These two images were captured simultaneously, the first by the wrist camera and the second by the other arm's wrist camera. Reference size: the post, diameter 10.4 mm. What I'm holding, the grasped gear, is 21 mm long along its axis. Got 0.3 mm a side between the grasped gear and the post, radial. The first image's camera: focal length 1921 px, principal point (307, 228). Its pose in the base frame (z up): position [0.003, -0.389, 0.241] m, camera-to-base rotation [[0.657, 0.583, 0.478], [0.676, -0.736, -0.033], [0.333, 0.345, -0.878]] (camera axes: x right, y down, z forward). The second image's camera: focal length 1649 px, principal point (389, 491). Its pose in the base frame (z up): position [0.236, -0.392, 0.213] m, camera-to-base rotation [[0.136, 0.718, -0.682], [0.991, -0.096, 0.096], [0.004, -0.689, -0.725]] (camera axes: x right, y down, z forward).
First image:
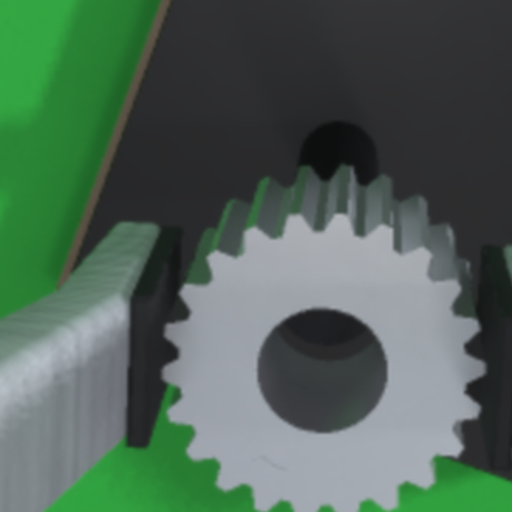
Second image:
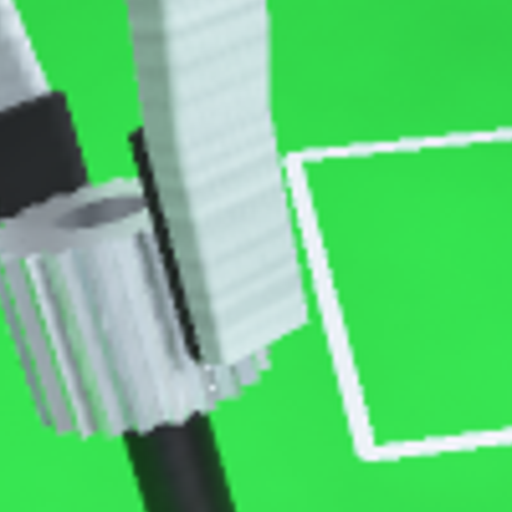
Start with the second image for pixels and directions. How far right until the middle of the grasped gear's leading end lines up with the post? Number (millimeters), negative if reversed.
0

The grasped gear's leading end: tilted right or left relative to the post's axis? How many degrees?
0 degrees

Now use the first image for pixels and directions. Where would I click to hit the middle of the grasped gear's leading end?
(329, 305)

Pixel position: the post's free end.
(327, 294)

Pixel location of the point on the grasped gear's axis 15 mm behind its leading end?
(324, 350)

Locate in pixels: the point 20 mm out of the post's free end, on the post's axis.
(322, 353)

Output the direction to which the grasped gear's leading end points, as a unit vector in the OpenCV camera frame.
[0.04, -0.22, 0.97]

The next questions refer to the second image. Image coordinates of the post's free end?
(162, 415)

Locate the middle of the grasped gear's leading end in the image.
(154, 384)

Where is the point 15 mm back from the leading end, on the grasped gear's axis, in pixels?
(118, 262)

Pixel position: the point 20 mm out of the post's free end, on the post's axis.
(115, 254)

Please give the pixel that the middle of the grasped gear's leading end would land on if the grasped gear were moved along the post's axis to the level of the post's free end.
(164, 415)

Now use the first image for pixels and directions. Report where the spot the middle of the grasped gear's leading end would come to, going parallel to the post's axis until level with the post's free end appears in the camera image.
(329, 294)
